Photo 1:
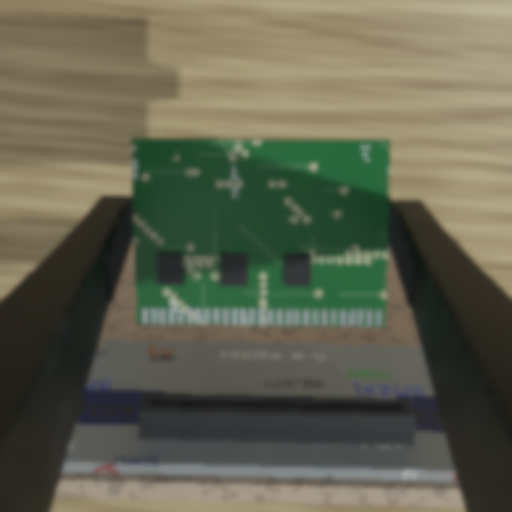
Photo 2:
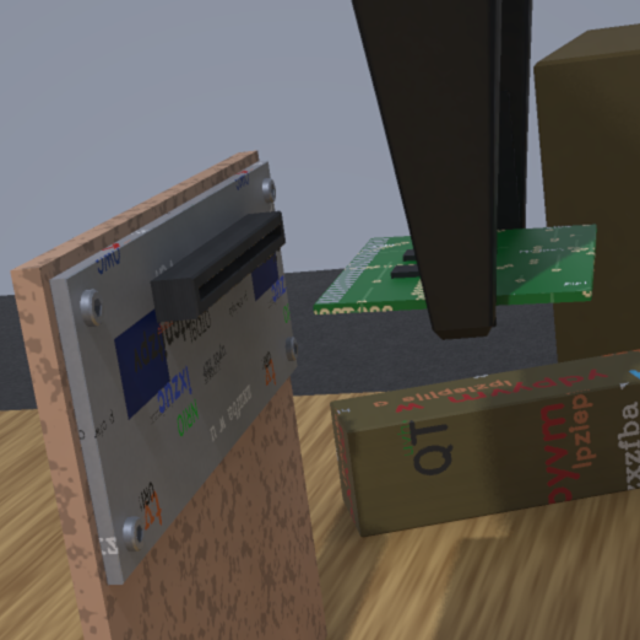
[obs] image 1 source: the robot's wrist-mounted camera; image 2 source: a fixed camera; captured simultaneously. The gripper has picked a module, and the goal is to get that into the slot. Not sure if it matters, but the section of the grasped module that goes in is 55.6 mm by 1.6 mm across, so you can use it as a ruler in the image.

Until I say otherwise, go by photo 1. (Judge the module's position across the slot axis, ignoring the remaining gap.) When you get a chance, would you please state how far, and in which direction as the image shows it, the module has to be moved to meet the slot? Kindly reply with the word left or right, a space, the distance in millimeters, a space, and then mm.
right 3.6 mm

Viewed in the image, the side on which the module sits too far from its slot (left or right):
Left

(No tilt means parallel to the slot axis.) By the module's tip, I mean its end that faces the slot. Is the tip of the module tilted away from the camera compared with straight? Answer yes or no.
no

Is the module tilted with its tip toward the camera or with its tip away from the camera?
It's tilted 2° with its tip toward the camera.

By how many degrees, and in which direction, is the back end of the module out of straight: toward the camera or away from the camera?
2°, away from the camera

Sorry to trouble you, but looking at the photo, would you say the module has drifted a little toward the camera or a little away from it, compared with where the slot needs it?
away

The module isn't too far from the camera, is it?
Yes, it is.

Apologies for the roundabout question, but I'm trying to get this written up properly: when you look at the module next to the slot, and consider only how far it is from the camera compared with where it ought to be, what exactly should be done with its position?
Move it closer to the camera
